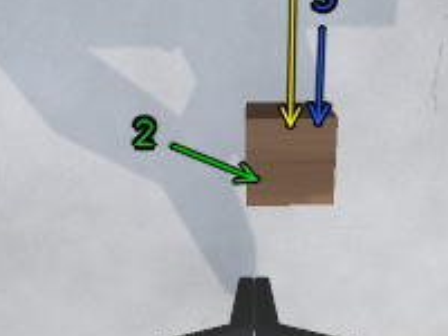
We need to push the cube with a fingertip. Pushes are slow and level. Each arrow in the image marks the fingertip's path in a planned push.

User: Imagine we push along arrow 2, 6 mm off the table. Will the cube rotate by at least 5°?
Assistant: Yes.
